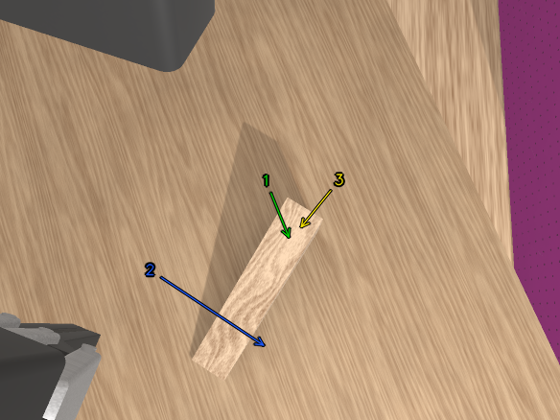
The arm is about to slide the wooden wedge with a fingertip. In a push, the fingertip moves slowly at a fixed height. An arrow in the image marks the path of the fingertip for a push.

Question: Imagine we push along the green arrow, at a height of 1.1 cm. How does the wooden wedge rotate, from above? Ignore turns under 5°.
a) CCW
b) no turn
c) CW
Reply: c
